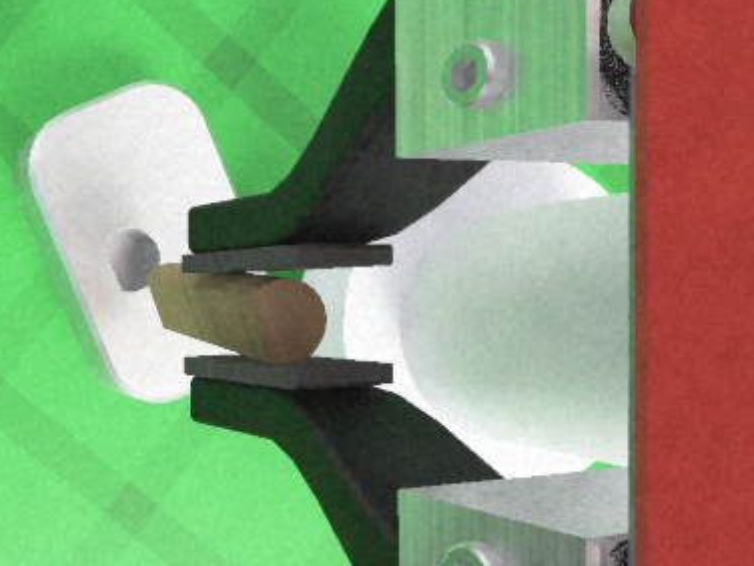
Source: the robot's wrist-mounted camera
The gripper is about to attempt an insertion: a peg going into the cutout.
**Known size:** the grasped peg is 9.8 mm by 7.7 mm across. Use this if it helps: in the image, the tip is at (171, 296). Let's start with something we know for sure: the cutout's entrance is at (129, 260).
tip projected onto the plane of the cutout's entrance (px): (139, 296)
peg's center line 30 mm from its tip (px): (268, 318)

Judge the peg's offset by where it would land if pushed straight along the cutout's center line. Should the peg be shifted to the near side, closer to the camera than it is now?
Yes

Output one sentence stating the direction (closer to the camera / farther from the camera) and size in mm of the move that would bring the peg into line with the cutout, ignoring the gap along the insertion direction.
Move it 1.2 mm closer to the camera.

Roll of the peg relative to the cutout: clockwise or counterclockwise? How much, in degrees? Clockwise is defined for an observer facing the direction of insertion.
clockwise, 1°

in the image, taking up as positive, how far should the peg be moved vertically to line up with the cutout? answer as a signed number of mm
+5.9 mm

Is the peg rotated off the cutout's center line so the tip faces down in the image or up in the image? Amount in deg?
up, 5°

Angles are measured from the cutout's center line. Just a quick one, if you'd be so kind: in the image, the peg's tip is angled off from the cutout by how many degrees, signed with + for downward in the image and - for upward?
-5°
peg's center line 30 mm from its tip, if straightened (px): (265, 295)
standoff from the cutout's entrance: 14.5 mm
